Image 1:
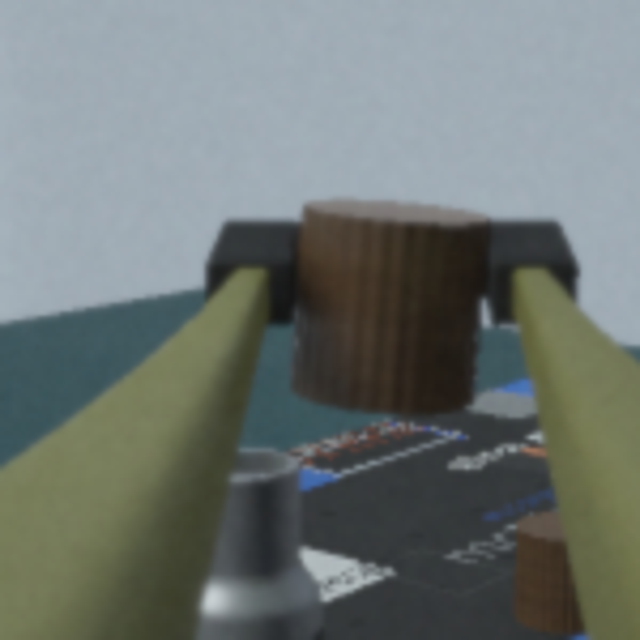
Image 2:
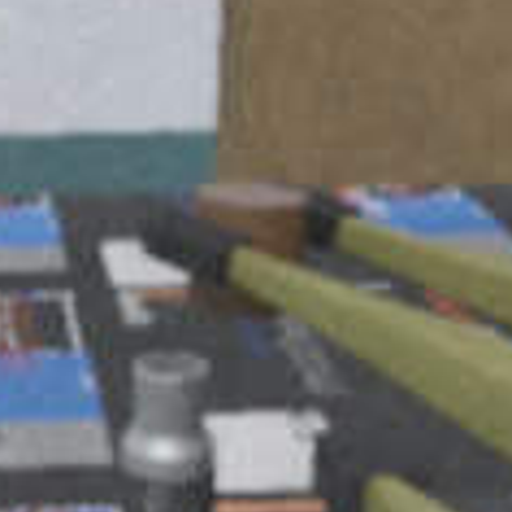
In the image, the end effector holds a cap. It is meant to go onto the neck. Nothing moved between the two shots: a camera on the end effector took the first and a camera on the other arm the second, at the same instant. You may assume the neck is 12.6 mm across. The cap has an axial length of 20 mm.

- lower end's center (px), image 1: (382, 393)
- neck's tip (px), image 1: (242, 463)
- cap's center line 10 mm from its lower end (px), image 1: (389, 300)
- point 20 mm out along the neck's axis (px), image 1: (239, 280)
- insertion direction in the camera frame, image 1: [0.00, 0.99, 0.12]
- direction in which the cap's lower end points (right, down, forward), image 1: [-0.08, 0.99, 0.11]
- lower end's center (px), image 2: (241, 304)
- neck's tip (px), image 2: (170, 365)
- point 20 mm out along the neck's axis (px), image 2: (173, 254)
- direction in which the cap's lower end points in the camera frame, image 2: [-0.04, 0.94, 0.34]
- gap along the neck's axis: 0.0082 m
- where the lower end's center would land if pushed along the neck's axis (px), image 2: (240, 348)
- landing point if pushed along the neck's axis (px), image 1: (382, 469)
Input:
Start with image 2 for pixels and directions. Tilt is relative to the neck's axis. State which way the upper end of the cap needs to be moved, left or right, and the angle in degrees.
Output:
Left, 3 degrees
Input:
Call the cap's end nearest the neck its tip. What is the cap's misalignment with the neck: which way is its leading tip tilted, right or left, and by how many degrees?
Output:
Left, 3 degrees
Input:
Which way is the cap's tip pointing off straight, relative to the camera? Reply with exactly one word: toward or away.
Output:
toward
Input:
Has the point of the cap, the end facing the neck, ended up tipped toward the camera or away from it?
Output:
Toward the camera
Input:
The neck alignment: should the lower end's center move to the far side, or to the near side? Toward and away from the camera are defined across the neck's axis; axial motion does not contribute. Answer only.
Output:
near side
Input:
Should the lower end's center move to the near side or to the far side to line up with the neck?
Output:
near side
